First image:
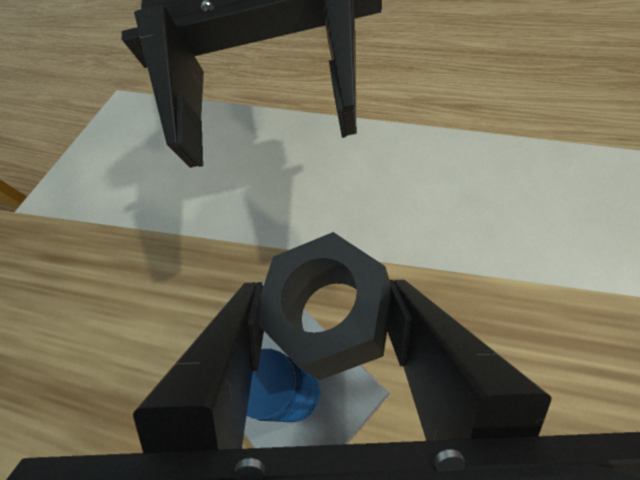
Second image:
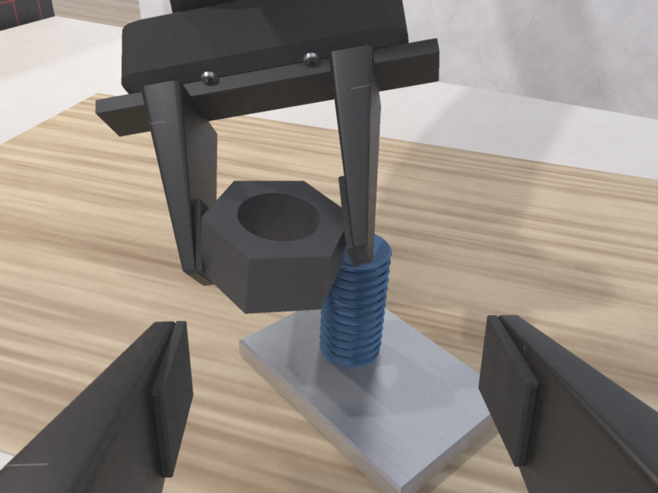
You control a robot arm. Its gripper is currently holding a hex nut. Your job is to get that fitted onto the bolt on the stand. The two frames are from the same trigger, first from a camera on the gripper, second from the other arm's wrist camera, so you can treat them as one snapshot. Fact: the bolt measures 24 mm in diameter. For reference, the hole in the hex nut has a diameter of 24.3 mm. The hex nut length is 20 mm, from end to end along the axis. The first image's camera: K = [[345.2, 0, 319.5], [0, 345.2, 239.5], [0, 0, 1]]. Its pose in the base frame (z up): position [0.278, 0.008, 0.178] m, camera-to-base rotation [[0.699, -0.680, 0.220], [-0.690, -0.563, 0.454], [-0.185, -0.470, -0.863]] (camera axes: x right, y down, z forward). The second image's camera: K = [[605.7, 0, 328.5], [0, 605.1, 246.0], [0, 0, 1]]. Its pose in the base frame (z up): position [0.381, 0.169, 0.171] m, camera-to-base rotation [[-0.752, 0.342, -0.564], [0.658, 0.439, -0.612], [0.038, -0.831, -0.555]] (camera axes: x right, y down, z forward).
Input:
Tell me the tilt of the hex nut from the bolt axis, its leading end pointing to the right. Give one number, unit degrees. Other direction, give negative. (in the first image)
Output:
6

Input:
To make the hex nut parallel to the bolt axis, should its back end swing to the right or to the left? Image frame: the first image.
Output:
Right

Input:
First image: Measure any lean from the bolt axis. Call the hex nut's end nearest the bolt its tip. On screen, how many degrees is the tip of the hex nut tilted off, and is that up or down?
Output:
3°, down

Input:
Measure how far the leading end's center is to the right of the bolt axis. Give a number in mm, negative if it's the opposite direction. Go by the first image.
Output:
26

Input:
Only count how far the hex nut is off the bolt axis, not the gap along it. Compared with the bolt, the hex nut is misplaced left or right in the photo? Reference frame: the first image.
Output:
Right

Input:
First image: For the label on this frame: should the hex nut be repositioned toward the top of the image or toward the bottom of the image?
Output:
Bottom
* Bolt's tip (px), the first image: (262, 382)
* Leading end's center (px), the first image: (334, 315)
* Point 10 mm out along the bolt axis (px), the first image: (252, 378)
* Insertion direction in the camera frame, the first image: [0.18, 0.47, 0.86]
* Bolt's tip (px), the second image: (357, 246)
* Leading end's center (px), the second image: (273, 269)
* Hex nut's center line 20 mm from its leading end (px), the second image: (279, 217)
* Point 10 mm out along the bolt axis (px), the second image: (359, 222)
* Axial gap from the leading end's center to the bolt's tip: 4 mm
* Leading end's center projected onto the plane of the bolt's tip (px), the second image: (273, 278)
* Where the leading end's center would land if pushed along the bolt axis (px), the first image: (335, 318)
